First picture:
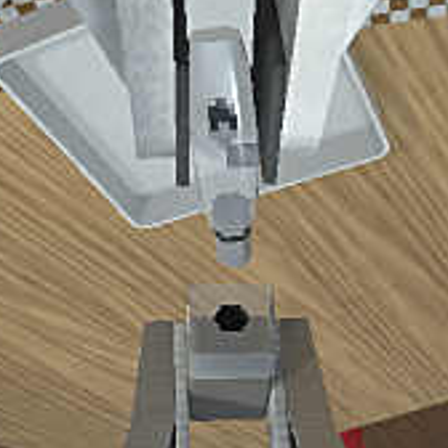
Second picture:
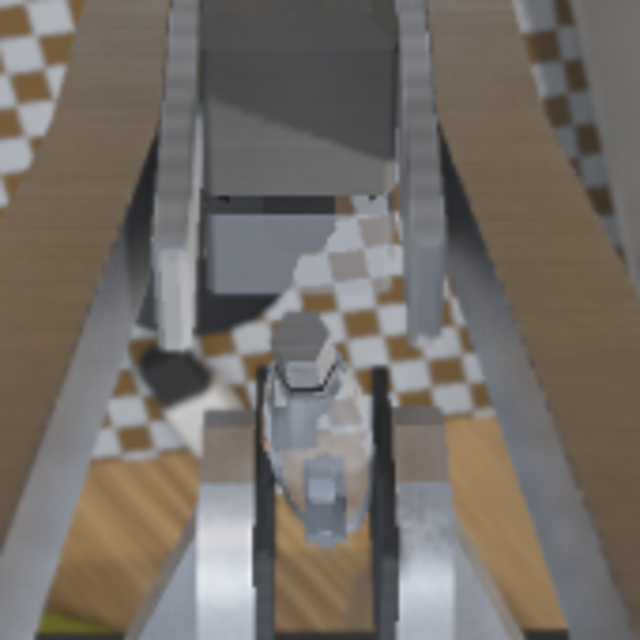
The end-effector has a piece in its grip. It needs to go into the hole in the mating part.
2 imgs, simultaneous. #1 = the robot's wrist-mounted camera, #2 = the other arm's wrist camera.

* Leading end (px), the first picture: [234, 257]
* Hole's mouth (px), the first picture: [231, 317]
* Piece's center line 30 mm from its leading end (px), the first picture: [217, 66]
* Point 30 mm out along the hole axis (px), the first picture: [240, 189]
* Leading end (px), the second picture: [300, 335]
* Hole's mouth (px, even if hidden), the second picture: [299, 227]
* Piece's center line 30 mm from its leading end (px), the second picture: [329, 488]
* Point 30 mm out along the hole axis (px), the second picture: [300, 498]
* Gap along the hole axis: 13.2 mm
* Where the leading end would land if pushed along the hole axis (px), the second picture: [299, 211]
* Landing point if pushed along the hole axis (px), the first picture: [231, 308]
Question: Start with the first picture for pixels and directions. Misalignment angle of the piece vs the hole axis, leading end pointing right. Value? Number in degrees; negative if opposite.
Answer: +7
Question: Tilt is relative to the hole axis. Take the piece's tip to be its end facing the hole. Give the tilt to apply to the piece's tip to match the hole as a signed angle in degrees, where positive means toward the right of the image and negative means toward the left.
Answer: -7°
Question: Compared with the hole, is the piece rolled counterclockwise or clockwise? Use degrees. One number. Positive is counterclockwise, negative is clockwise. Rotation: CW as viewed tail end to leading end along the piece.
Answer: 0
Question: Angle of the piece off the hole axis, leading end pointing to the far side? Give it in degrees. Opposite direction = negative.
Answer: -16
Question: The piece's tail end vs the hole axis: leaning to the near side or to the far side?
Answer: Far side
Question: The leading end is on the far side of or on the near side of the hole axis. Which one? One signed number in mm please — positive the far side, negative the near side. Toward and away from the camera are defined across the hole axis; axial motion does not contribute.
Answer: +1.7
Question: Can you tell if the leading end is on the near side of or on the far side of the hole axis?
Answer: Far side
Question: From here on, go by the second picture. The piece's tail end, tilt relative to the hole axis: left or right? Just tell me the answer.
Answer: Right
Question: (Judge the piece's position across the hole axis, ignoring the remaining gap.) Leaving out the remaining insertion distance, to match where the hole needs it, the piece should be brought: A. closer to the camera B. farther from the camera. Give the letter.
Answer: A
